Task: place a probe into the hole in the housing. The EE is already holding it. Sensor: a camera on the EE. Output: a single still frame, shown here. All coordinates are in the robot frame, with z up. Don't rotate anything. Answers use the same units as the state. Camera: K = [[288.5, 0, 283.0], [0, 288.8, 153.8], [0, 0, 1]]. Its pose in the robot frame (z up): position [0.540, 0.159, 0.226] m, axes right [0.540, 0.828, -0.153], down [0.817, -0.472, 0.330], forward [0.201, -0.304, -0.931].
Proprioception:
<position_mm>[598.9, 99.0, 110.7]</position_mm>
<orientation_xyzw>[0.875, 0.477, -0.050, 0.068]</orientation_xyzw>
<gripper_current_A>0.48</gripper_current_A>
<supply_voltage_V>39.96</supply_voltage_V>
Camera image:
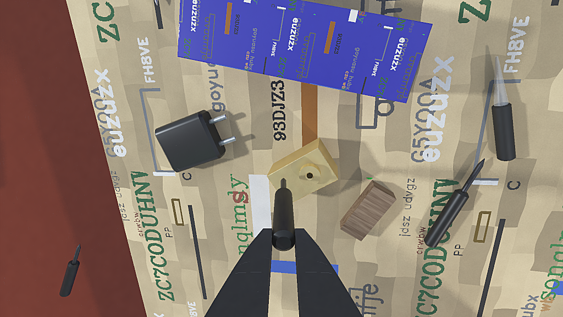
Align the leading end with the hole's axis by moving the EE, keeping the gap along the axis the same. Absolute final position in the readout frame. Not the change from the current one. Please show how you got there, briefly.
Now at [598.9, 99.0, 110.7]
Move by [9.5, 15.9, 0.0]
x: 598.9 + 9.5 = 608.4
y: 99.0 + 15.9 = 114.9
z: 110.7 + 0.0 = 110.7
So: [608.4, 114.9, 110.7]
